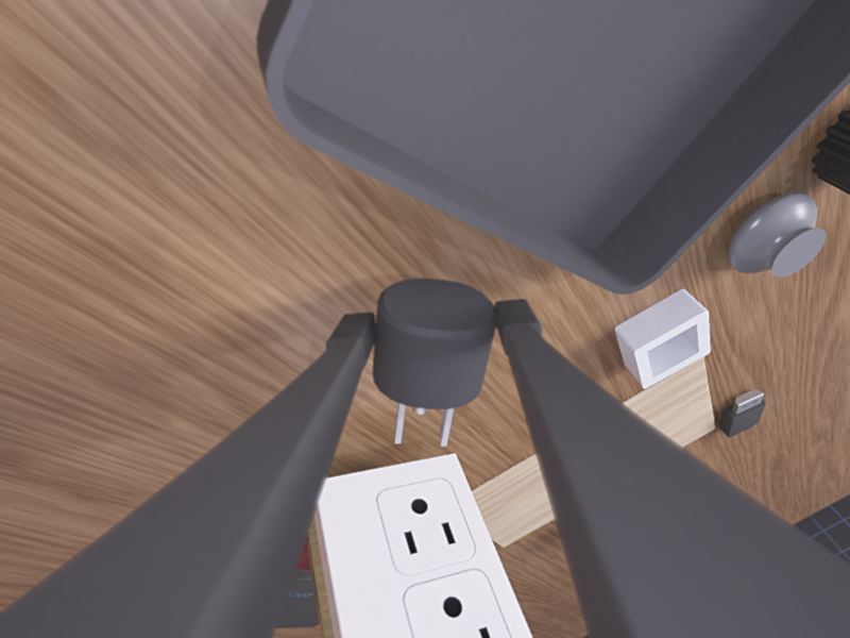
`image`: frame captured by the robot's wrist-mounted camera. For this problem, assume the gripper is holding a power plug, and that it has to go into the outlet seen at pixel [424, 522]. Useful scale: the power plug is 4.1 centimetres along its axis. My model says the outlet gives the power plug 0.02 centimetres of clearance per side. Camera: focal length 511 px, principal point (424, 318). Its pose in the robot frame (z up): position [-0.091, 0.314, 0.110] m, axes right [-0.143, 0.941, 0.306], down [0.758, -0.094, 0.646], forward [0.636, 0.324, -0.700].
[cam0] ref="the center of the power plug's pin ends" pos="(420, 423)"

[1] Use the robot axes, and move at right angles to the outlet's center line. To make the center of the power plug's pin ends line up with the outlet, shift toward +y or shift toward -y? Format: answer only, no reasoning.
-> +y
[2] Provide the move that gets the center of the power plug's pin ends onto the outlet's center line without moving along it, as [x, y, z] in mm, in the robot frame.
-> [0.0, 3.6, 11.2]
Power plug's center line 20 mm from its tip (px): (428, 370)
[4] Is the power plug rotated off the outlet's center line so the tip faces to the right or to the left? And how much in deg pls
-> Right, 3 deg
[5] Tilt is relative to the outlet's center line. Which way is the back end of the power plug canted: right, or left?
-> It's canted left.
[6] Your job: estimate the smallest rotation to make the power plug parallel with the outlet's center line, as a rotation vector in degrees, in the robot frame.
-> [0, 7, 1]
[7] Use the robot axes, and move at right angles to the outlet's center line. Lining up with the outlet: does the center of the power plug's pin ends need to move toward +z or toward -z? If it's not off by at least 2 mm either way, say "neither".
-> +z
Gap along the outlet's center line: 37.7 mm
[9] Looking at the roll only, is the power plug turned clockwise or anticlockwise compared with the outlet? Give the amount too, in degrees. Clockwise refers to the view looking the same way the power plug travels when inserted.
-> Clockwise, 17 deg
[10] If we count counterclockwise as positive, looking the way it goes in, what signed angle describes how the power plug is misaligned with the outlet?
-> -17°
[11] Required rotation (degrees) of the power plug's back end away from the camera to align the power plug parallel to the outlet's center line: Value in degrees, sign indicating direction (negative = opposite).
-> -6
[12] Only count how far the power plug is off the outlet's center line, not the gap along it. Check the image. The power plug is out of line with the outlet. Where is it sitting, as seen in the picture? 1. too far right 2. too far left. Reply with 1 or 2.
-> 2
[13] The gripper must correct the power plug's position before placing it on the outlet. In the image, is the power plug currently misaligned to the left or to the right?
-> To the left
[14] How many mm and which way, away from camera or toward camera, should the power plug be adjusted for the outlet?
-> 7.9 mm toward the camera.
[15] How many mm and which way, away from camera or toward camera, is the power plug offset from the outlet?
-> 7.9 mm away from the camera.
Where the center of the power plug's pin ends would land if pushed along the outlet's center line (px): (404, 494)
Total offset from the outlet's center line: 11.7 mm
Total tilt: 7 deg
